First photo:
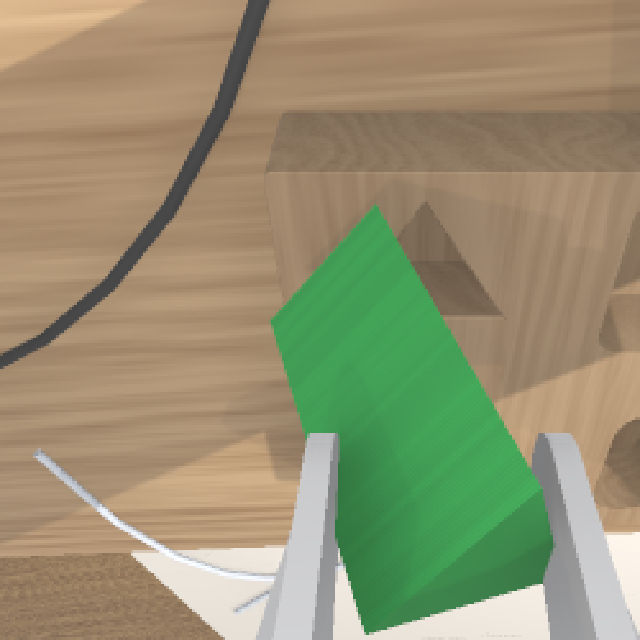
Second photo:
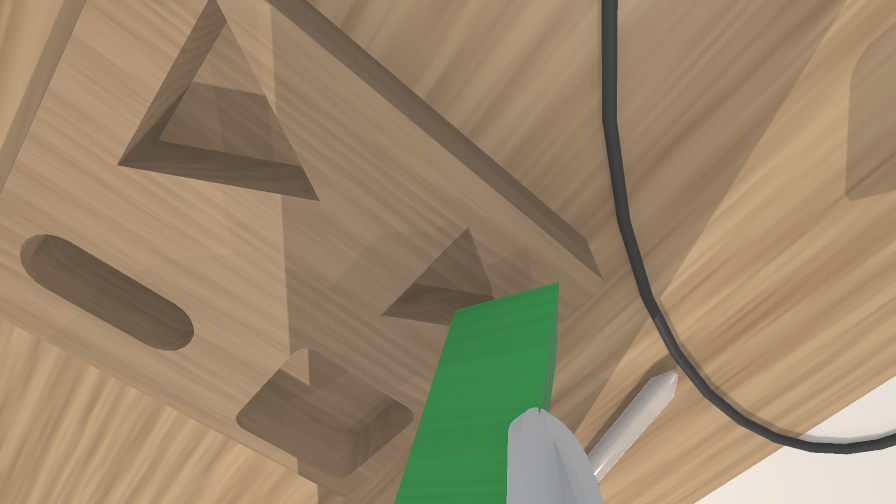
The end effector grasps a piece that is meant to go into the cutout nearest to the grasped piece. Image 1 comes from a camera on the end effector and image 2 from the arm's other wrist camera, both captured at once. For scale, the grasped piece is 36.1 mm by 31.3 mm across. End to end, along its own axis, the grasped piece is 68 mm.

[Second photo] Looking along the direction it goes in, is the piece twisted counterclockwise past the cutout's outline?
No.

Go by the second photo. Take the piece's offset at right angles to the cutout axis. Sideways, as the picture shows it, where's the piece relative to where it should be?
Too far right

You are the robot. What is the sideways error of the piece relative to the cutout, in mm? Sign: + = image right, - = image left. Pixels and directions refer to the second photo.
+21 mm

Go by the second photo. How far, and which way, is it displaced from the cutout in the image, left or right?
21 mm right

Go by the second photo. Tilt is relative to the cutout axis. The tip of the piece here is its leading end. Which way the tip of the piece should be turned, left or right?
It should be turned to the left.

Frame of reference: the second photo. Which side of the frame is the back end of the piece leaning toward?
Left

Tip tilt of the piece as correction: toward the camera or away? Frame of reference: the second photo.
As correction, the tip should be tilted 15° away from the camera.

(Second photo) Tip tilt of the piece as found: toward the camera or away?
As found, the tip is tilted 15° toward the camera.

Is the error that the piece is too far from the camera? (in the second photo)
No
